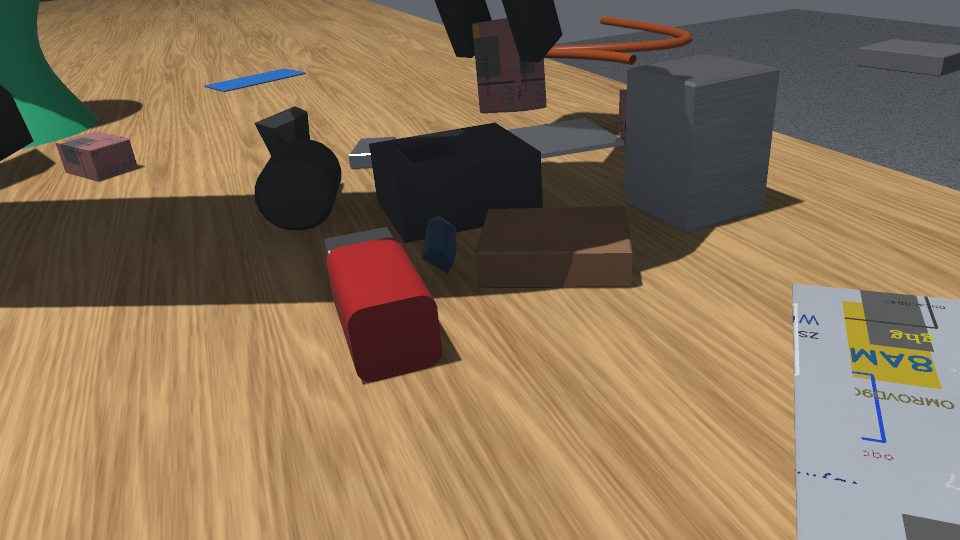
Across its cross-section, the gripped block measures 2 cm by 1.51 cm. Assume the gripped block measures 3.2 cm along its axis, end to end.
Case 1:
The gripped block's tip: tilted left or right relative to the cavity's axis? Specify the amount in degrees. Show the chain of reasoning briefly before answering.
Tip at (513, 110)
30 mm back along its center line: (507, 26)
If it were straight, that would be at (508, 27)
The difference has a component of 0.8 px left
At about 2.78 px/mm, that's 0.8 / 2.78 = 0.3 mm
Its upper end leans asin(0.3 / 30) = 1° that way, so its tip points right
Answer: right, 1°
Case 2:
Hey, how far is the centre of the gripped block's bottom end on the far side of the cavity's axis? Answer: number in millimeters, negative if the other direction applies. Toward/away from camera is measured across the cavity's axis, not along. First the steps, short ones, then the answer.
Tip at (513, 110), cavity at (428, 149)
Gap along the axis ≈ 7.6 mm
Pushed straight in, it lands at (514, 130)
Its miss has a component of 11.3 px away from the camera
Scale that way ≈ 0.77 px/mm
Offset = 11.3 / 0.77 = 14.7 mm
Answer: 14.7
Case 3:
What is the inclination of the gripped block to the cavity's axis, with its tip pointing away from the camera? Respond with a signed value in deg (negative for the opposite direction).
-12
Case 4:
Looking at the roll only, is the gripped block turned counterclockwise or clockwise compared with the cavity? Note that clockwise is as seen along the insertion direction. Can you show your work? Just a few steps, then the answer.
Across its tip, its midline runs from (493, 111) to (534, 109)
Matched to the cavity, that would run from (504, 110) to (522, 111)
So it's rolled about 32° counterclockwise
Answer: counterclockwise
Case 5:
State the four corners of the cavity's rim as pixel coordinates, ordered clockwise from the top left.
(398, 145), (441, 138), (459, 153), (413, 161)
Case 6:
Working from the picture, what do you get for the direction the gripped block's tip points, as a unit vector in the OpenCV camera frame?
[0.09, 0.96, 0.26]
